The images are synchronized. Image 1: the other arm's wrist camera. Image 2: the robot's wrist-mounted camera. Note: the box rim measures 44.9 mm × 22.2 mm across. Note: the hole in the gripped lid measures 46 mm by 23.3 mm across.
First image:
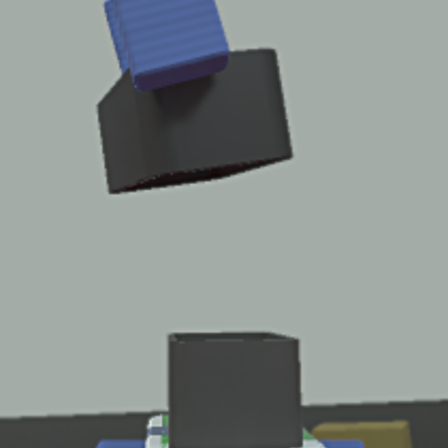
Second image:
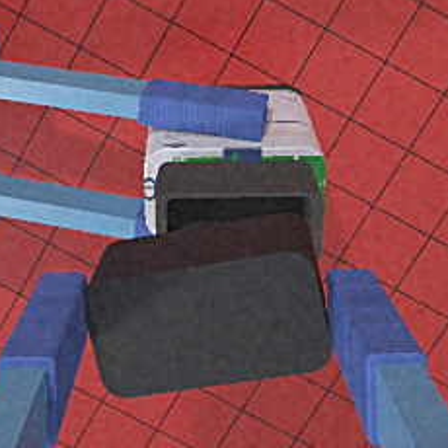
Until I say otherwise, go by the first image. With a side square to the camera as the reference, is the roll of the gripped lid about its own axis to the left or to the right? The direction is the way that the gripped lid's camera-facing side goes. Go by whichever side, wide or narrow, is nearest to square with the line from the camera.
Right

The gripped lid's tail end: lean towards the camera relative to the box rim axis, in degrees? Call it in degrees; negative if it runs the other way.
6

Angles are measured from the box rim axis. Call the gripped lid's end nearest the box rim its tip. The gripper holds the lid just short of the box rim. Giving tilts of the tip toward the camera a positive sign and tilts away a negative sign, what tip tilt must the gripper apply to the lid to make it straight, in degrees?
+6°
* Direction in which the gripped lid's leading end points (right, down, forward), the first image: [0.15, 0.98, -0.10]
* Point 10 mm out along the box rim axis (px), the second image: (241, 252)
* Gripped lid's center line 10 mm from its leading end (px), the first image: (184, 126)
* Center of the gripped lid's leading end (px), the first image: (191, 178)
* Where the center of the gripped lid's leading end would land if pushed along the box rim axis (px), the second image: (208, 207)

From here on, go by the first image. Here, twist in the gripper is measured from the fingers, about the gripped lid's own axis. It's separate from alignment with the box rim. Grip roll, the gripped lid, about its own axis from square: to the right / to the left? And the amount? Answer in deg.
Right, 12 degrees
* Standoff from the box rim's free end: 29 mm
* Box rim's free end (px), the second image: (238, 229)
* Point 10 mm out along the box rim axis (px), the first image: (225, 283)
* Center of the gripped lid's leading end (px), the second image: (211, 279)

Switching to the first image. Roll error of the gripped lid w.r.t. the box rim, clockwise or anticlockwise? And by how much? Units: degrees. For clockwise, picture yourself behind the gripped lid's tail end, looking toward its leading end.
Anticlockwise, 12 degrees

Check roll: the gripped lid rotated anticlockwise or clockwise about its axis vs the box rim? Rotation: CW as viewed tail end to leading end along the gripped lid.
Anticlockwise

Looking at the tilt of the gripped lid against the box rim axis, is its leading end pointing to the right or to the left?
Right
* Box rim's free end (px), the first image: (226, 336)
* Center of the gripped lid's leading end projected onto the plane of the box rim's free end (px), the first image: (192, 338)

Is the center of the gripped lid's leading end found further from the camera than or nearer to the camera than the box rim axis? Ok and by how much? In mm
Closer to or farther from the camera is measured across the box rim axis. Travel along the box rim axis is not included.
Nearer, 8 mm
